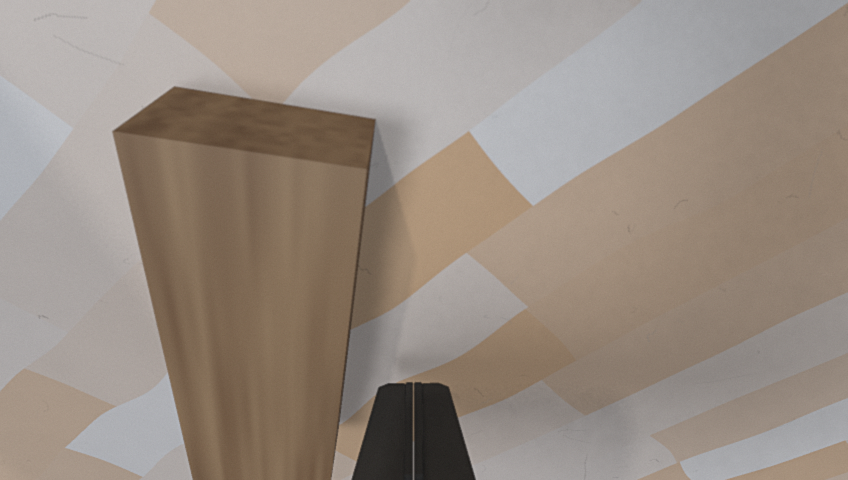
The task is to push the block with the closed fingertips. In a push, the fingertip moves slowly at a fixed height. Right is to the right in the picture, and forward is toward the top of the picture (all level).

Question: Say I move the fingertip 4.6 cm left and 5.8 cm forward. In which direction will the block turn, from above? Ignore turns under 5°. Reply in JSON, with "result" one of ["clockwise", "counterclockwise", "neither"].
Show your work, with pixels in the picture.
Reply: The push goes from [413, 390] to [194, 223].
In the picture, it goes mostly left.
The center of mass is at [268, 332]. Projected to the push's height, it's at [270, 327].
The push's line passes above the center of mass.
Pushing left, above the center of mass, turns it counterclockwise.
Answer: {"result": "counterclockwise"}
